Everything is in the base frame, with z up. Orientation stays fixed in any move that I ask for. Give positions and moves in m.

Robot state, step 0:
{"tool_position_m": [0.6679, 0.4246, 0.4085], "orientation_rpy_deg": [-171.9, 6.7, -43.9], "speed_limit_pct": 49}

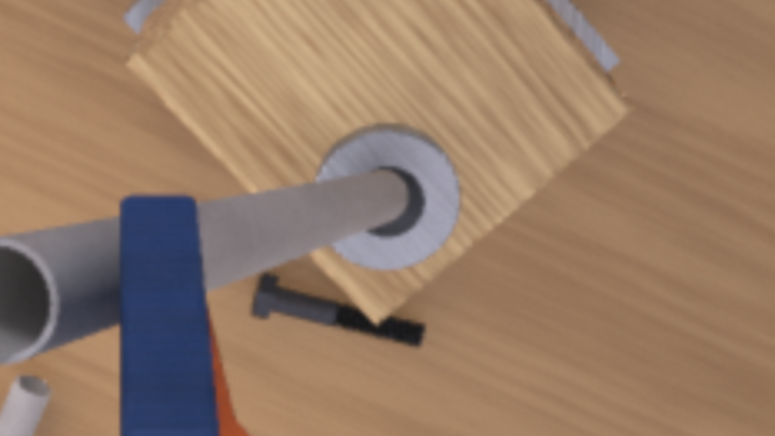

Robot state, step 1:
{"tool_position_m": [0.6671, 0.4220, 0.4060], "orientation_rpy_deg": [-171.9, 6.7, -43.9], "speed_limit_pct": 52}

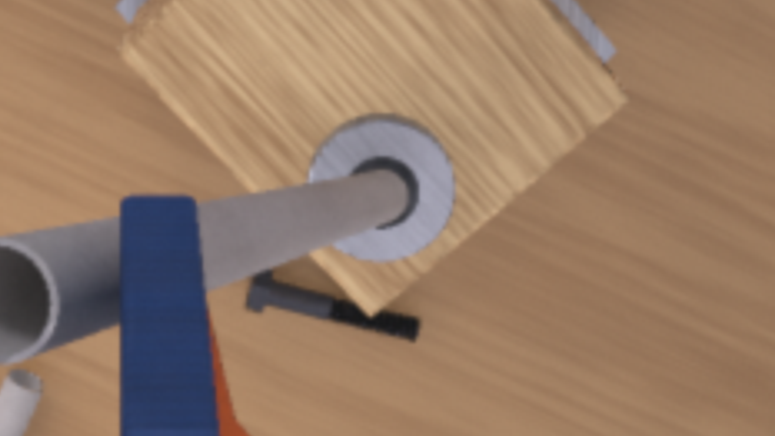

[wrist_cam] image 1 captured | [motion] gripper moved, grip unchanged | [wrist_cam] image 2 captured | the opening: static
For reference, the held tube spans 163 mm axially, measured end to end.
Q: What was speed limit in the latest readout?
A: 52%

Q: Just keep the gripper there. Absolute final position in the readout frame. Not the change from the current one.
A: [0.6671, 0.4220, 0.4060]

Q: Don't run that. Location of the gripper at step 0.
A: [0.6679, 0.4246, 0.4085]
